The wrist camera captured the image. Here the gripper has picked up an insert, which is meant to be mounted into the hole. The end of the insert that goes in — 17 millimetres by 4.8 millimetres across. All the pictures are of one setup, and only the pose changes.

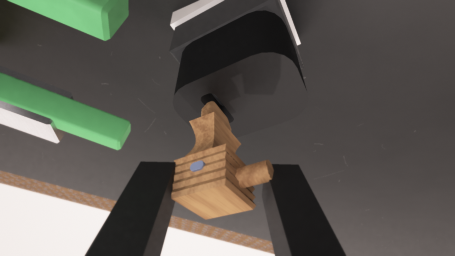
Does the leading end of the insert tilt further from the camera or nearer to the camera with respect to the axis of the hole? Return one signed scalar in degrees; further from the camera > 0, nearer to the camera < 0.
0
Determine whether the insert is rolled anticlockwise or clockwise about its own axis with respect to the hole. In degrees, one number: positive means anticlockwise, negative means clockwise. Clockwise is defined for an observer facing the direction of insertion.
0
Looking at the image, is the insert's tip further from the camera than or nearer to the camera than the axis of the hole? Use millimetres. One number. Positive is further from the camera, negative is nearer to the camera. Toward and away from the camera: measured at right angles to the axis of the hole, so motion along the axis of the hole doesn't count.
-0.3
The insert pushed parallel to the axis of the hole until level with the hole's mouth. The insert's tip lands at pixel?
(217, 109)

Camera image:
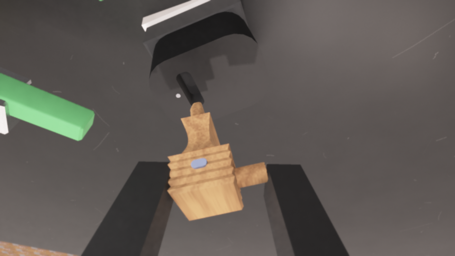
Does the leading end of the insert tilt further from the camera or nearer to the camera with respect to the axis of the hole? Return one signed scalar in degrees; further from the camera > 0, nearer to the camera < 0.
-8
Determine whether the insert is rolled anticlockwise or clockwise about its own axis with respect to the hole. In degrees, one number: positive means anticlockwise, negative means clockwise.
-9
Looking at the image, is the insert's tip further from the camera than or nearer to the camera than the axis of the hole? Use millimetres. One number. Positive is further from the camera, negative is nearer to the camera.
1.1
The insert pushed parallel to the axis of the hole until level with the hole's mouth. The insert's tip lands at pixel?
(197, 91)

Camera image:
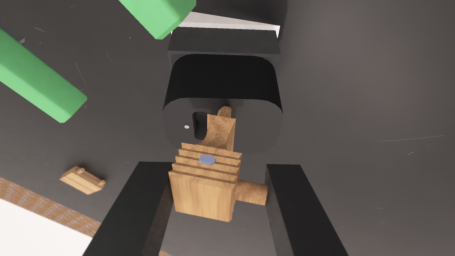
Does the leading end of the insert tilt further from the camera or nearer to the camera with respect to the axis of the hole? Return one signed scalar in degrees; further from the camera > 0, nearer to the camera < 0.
6
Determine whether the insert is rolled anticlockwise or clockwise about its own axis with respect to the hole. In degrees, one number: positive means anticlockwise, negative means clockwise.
0
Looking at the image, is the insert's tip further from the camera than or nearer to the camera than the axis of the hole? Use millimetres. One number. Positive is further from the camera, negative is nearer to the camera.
-7.4
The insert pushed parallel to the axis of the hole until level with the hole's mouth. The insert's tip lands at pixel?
(226, 116)

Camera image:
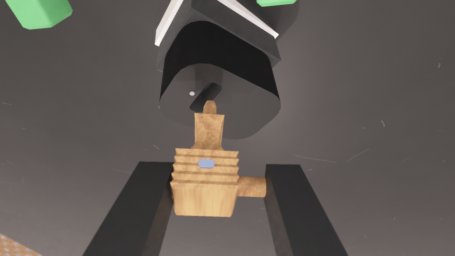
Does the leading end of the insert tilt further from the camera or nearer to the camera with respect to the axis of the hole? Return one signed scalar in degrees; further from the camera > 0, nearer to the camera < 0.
2
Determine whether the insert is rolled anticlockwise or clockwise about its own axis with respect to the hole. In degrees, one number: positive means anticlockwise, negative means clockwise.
29
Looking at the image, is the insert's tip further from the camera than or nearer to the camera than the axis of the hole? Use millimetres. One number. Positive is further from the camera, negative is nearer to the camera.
-0.2
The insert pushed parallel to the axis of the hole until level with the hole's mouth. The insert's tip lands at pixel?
(209, 97)

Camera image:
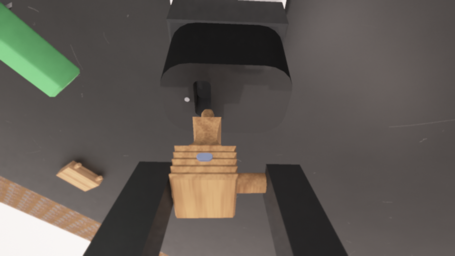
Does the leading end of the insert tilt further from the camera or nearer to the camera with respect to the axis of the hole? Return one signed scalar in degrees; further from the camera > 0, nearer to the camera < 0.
10
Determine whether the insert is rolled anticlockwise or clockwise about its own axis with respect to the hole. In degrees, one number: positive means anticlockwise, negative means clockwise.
0
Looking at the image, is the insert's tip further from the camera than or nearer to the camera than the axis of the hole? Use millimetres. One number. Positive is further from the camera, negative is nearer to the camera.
9.3
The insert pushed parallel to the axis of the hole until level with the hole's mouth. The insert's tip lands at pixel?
(208, 116)

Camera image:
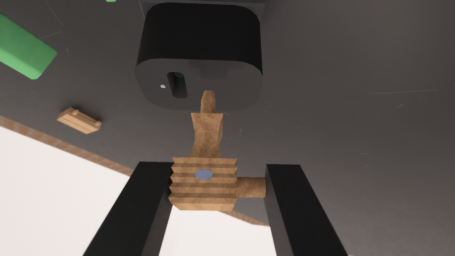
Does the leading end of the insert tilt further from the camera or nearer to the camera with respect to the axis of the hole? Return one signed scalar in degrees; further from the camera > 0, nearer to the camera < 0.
-2
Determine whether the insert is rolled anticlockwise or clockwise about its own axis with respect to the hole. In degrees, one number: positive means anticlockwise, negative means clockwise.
0
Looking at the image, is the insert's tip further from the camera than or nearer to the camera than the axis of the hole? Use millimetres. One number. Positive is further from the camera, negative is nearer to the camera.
-9.1
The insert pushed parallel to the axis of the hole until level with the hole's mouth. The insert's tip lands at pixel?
(210, 76)

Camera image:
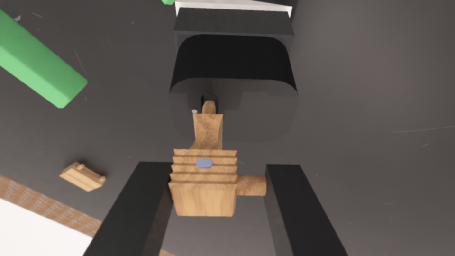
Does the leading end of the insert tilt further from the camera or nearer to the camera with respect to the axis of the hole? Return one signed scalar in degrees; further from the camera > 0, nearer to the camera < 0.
0
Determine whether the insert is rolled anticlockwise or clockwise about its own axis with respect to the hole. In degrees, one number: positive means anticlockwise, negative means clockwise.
0
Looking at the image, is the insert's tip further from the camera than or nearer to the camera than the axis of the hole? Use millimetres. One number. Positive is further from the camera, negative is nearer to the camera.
0.0
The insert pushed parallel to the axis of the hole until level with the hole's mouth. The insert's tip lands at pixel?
(210, 111)

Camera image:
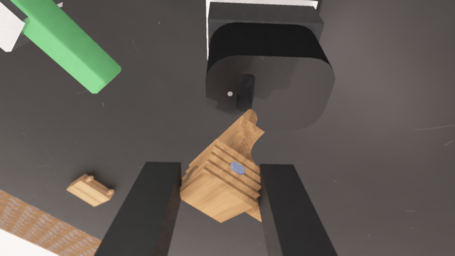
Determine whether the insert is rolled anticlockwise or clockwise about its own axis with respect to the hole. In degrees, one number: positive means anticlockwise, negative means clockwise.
-31
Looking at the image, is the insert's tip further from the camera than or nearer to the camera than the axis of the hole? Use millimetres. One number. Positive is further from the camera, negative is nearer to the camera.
7.8
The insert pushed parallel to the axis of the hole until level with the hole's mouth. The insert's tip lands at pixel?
(243, 108)
